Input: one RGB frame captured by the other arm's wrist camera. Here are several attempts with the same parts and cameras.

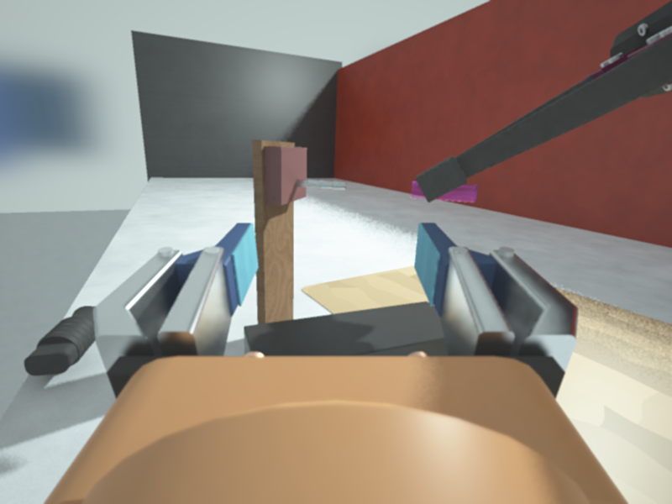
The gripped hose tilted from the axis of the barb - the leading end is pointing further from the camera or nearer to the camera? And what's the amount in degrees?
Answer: 0.0 deg
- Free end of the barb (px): (345, 185)
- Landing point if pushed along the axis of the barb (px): (345, 185)

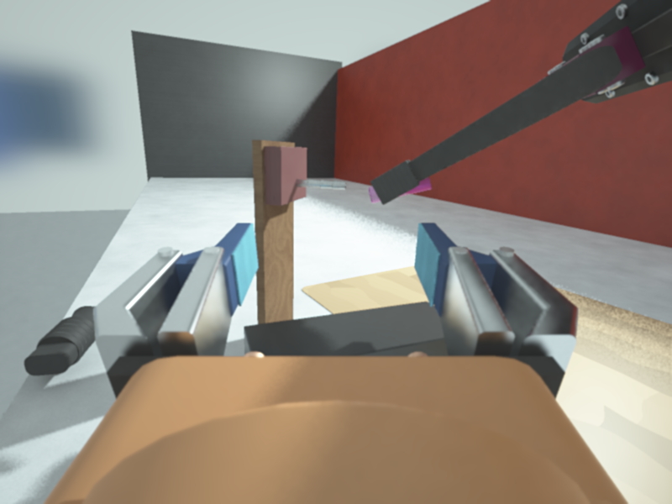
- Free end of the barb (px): (345, 185)
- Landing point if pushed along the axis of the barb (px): (345, 193)

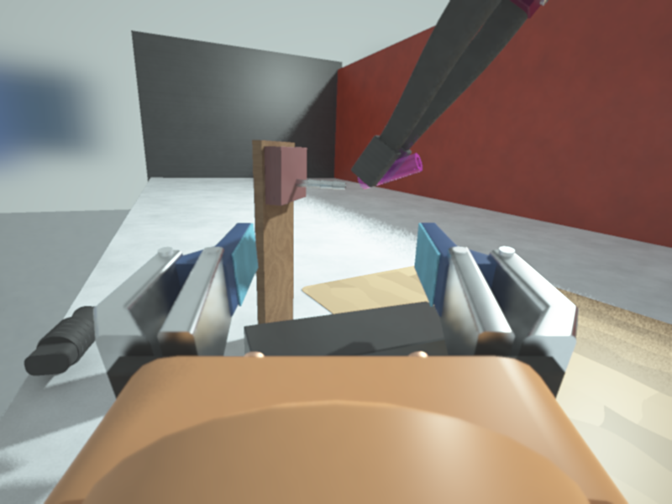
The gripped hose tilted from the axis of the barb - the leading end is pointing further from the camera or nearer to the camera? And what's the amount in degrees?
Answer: Further, 16.8 deg
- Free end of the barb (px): (345, 185)
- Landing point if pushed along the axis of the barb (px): (344, 180)

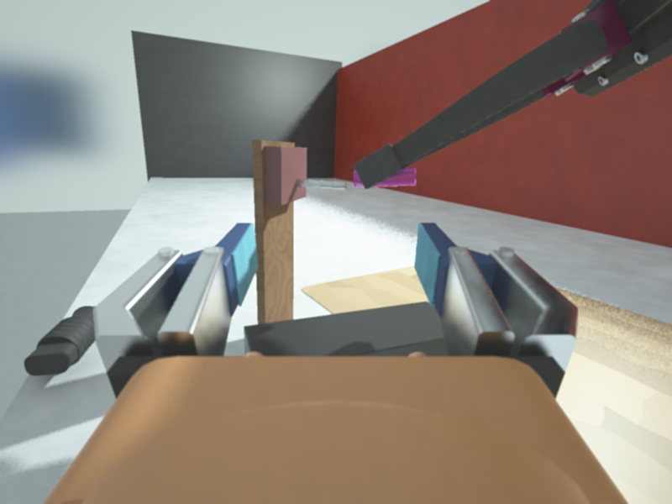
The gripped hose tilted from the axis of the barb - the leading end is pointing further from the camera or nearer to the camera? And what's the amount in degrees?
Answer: Further, 1.2 deg
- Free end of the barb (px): (345, 185)
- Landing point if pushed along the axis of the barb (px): (344, 178)

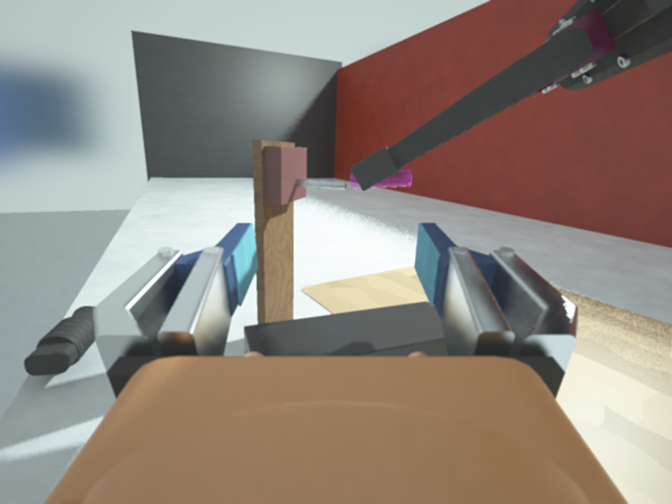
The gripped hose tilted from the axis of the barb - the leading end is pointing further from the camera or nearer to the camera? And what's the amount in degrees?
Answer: Further, 8.5 deg
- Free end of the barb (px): (345, 185)
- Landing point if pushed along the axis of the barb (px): (346, 180)
